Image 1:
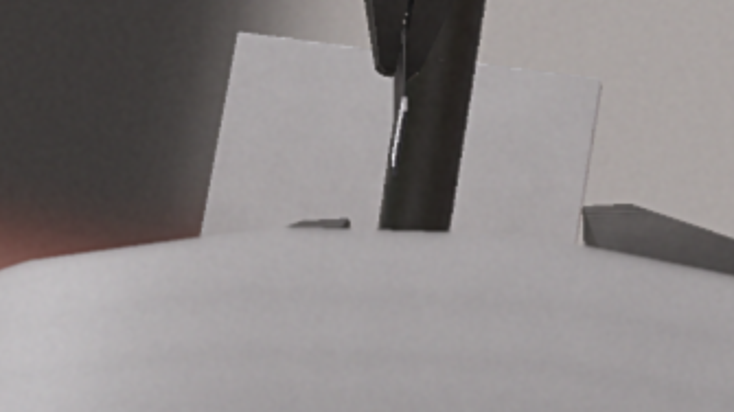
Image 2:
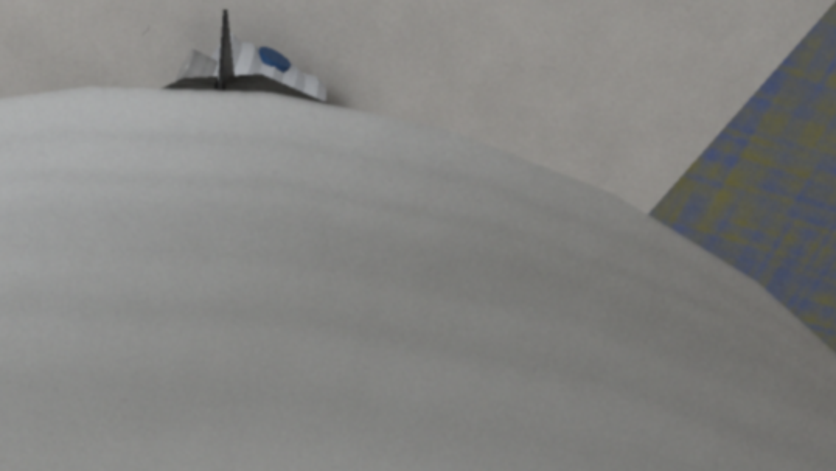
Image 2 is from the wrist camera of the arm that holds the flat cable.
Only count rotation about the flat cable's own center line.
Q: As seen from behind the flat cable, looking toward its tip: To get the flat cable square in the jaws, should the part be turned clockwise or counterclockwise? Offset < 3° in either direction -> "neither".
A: counterclockwise
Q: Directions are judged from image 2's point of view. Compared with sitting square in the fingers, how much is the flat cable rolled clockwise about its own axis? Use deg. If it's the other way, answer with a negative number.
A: 5
